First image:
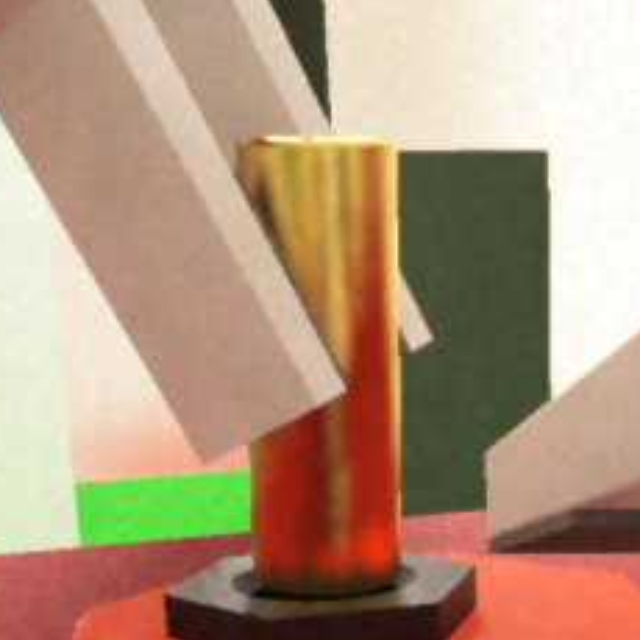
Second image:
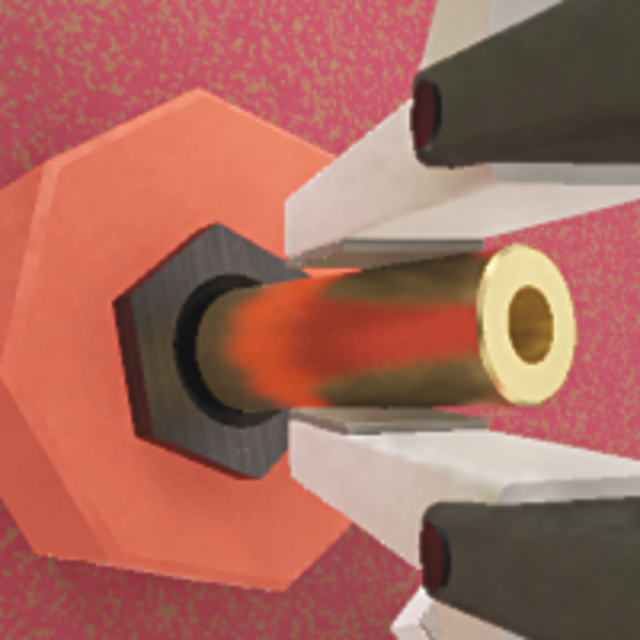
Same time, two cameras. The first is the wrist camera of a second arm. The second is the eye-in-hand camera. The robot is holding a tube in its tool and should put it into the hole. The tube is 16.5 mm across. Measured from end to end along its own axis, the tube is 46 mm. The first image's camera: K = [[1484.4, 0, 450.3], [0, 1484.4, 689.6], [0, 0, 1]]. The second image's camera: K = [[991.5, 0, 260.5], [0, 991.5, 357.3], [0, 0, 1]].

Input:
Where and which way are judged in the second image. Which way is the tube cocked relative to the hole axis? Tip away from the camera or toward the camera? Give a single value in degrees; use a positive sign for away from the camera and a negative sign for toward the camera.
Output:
-3

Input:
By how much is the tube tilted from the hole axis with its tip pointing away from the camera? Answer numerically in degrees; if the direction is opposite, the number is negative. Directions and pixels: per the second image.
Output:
-3

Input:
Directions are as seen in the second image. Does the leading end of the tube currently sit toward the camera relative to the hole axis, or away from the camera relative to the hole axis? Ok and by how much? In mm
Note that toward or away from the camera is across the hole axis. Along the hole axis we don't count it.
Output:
Away, 0.4 mm

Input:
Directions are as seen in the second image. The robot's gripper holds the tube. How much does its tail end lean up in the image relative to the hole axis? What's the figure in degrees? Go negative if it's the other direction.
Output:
-4
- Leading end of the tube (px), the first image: (327, 572)
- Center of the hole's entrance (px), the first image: (324, 578)
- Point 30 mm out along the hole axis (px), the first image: (309, 303)
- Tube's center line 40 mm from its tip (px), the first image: (316, 196)
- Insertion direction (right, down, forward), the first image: [0.03, 0.95, 0.30]
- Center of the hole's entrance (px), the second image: (239, 350)
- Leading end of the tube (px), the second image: (245, 349)
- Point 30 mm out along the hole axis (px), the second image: (394, 320)
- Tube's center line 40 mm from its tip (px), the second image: (485, 328)
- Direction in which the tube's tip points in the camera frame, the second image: [-0.64, 0.05, 0.76]
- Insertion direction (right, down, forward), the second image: [-0.60, 0.11, 0.79]
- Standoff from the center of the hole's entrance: 0.8 mm
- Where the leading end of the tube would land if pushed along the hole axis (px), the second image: (242, 350)
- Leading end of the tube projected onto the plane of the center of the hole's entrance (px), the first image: (327, 578)
